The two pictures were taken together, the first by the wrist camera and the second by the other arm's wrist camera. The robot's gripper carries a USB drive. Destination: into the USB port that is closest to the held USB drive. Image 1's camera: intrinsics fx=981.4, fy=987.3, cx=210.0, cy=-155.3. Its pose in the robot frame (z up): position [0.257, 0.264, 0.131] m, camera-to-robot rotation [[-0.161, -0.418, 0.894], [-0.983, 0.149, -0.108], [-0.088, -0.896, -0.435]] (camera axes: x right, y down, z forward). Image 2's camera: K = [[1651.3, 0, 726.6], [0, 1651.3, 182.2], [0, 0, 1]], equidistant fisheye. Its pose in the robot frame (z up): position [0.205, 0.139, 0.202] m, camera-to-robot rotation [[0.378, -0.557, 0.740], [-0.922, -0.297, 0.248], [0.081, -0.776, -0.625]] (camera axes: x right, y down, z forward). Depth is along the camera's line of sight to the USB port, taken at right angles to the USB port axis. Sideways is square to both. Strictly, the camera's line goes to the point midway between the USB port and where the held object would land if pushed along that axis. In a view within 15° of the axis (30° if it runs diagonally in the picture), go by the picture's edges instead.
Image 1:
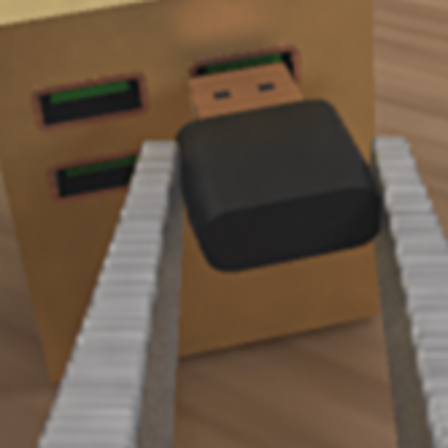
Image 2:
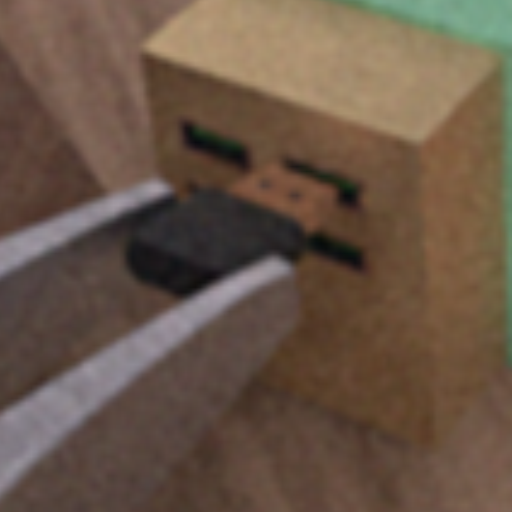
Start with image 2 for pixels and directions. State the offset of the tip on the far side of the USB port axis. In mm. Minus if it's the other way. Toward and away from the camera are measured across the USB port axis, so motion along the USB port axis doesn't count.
0
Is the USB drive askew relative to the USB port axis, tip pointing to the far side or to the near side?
far side
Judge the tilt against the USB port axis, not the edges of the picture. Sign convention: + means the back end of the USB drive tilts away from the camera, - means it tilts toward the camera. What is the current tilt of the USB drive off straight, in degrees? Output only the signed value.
-11
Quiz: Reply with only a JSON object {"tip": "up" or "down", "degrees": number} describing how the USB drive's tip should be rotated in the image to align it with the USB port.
{"tip": "up", "degrees": 7}
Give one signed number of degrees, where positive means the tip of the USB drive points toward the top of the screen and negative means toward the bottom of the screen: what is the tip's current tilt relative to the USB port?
-7
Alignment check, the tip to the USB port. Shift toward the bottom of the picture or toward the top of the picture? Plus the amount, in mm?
2 mm down
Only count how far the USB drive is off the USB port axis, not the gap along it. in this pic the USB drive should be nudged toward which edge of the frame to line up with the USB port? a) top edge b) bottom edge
b
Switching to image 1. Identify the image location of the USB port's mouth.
[245, 74]
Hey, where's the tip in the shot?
[237, 86]
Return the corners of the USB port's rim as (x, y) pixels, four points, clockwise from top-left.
[194, 66], [292, 49], [294, 81], [198, 98]
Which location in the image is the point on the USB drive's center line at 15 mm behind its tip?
[262, 148]
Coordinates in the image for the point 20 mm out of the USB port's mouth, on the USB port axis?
[280, 189]
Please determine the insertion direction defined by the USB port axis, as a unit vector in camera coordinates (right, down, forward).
[-0.16, -0.42, 0.89]
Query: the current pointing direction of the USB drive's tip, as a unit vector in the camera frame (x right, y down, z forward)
[-0.15, -0.21, 0.97]
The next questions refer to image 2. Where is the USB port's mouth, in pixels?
[323, 184]
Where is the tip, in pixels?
[301, 188]
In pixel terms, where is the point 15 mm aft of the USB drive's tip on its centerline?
[241, 230]
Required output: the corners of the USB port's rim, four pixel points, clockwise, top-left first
[286, 158], [359, 184], [361, 211], [289, 185]
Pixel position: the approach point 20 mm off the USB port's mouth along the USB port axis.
[245, 266]
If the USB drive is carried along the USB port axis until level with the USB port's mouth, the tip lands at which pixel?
[314, 175]
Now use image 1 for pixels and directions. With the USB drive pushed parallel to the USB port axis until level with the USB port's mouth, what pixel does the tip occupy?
[232, 69]
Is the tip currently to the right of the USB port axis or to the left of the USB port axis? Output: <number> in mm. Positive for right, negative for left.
-1
